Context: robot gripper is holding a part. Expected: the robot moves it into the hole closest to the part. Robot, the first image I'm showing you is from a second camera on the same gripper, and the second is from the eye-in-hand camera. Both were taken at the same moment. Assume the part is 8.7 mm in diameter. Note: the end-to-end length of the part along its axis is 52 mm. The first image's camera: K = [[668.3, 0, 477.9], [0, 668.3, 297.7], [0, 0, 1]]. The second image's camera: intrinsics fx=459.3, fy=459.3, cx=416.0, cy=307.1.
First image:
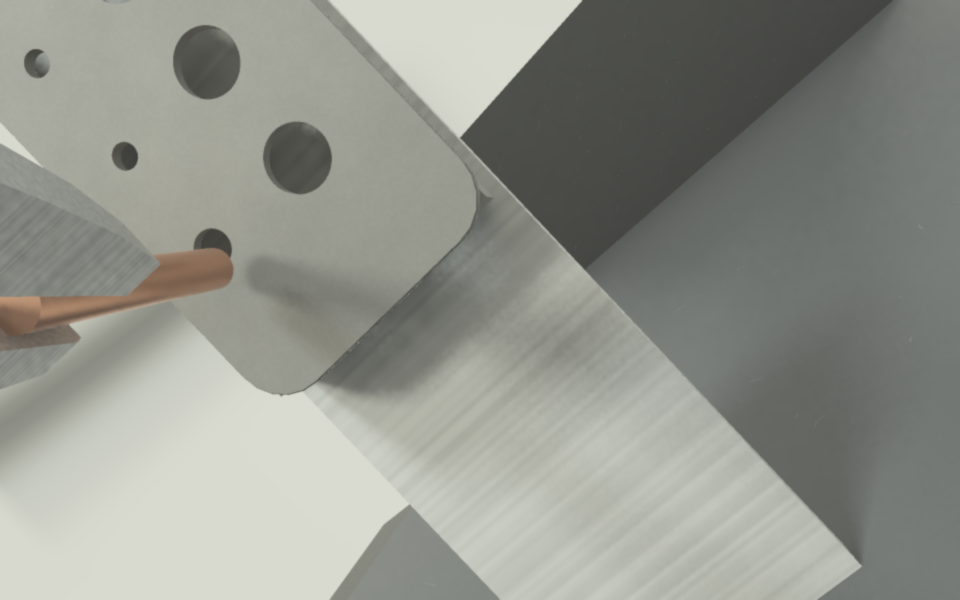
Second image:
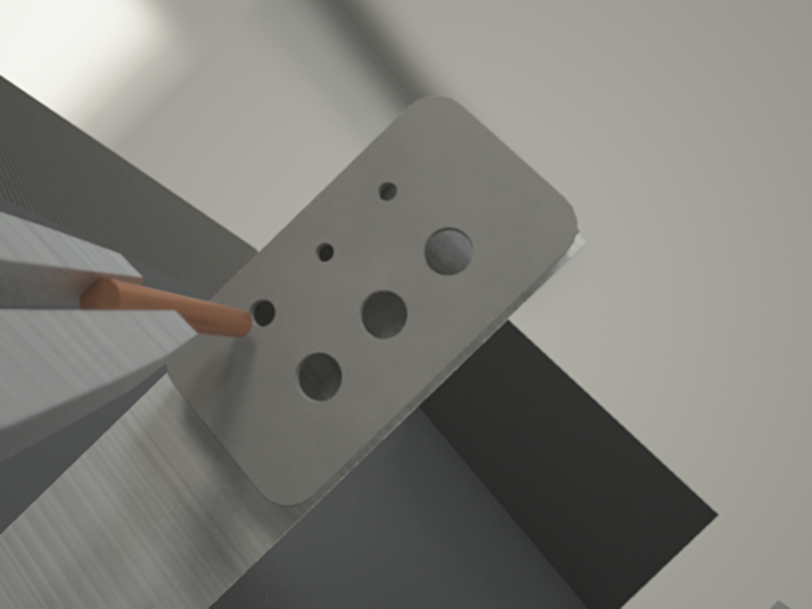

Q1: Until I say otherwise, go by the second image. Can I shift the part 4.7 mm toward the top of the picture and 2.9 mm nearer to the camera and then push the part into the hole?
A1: Yes. It's already straight, so go ahead.
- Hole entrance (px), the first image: (212, 248)
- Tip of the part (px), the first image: (213, 268)
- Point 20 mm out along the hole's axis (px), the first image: (158, 254)
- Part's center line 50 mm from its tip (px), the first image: (23, 301)
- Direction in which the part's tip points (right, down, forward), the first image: [0.12, -0.13, 0.98]
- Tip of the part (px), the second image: (238, 323)
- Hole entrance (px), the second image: (262, 313)
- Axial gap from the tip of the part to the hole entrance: 7.3 mm
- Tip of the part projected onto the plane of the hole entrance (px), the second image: (250, 325)
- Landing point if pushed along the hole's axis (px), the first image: (230, 266)
